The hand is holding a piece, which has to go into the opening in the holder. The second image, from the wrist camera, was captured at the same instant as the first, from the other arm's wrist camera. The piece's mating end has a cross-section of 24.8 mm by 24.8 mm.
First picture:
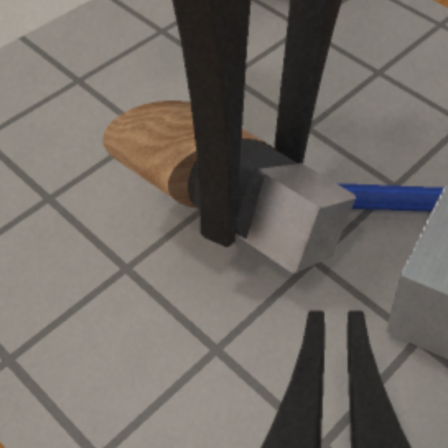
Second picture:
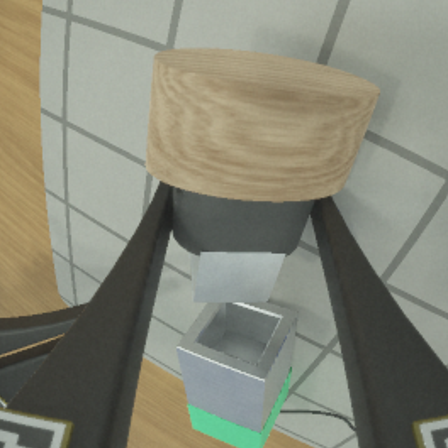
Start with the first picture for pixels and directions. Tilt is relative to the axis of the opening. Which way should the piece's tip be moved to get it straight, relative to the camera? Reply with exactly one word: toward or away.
away

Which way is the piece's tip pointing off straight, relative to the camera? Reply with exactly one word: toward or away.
toward

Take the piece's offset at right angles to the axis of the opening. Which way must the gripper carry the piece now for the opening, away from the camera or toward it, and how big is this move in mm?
Away from the camera, 4 mm.

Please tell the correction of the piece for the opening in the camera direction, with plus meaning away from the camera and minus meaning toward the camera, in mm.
+4 mm

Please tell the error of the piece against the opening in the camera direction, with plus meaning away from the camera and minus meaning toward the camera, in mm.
-4 mm

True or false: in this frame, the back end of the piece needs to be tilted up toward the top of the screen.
False

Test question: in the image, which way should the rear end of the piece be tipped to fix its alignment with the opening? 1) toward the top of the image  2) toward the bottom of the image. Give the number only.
2

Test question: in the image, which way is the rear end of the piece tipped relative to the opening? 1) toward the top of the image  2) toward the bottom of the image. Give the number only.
1

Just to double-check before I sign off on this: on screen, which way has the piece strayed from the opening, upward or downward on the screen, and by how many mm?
Downward, 2 mm
